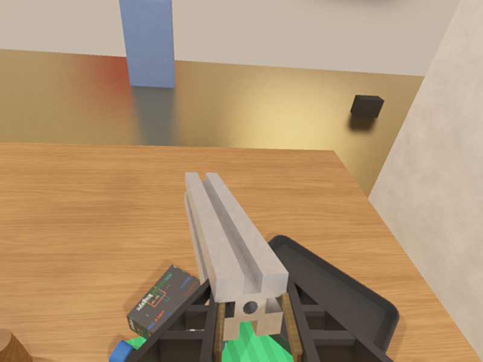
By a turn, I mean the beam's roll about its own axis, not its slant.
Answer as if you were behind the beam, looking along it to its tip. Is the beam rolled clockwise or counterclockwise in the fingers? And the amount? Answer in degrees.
5 degrees clockwise
